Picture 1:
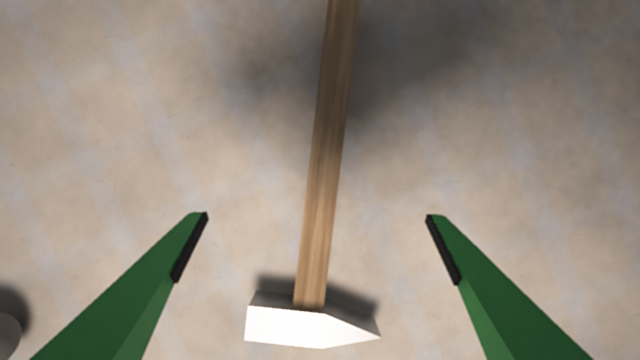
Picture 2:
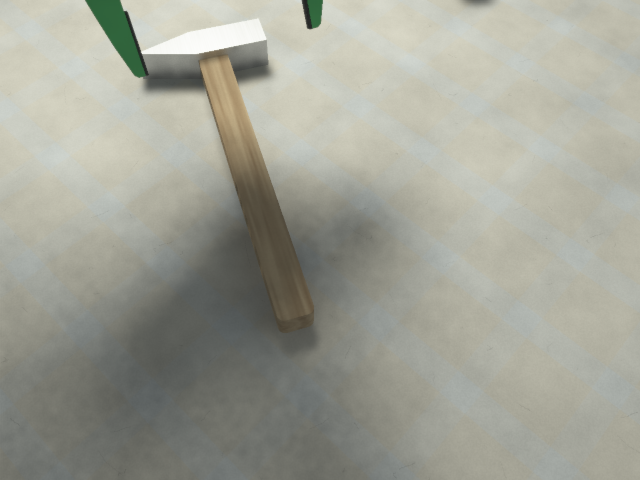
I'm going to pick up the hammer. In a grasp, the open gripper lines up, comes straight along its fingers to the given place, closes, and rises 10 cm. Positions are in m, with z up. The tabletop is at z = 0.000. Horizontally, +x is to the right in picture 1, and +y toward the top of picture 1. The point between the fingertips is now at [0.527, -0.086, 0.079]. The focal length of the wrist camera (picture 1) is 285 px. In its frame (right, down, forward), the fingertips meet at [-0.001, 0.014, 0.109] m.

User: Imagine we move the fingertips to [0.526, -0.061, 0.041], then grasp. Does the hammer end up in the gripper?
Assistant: No

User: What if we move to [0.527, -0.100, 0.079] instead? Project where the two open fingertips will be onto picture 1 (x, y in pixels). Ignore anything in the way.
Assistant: [209, 251] and [424, 253]

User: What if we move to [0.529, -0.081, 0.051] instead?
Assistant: [235, 193] and [407, 195]
